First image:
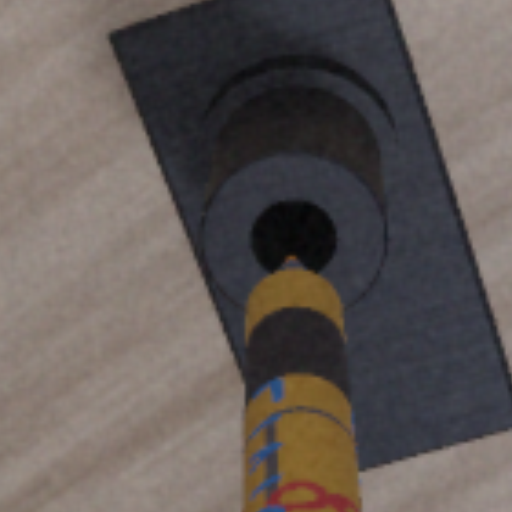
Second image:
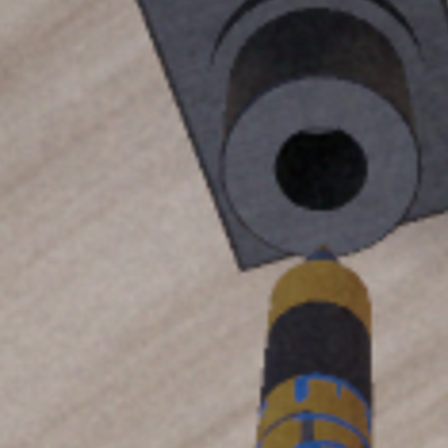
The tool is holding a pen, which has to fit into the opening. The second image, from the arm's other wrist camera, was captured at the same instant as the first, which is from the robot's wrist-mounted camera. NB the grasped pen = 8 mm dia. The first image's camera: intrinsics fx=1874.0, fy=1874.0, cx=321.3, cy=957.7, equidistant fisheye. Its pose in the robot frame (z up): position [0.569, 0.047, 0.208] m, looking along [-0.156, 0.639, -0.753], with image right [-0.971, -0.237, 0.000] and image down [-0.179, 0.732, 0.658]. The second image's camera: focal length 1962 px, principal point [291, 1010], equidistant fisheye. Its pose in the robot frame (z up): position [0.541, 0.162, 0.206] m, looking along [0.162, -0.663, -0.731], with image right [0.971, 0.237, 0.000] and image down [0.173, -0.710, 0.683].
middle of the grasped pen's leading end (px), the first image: [291, 260]
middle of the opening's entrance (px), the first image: [293, 239]
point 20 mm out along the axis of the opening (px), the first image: [290, 314]
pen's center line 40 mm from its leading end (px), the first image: [299, 452]
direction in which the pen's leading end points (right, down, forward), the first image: [-0.03, -0.66, 0.75]
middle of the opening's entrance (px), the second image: [321, 168]
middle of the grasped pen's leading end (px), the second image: [322, 248]
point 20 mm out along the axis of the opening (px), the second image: [324, 245]
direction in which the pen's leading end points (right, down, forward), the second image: [0.03, -0.68, 0.73]
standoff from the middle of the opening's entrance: 13.6 mm
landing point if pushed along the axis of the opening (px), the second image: [320, 196]
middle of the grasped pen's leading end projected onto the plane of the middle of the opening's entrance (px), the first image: [293, 213]
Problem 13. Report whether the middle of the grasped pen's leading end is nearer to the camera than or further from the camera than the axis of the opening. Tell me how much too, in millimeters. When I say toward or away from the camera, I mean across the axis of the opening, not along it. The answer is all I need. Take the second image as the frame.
further, 2.7 mm
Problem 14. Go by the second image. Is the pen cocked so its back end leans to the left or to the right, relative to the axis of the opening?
left
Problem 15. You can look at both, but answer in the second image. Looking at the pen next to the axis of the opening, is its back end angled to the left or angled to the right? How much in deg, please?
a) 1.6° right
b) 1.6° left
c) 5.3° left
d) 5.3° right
b
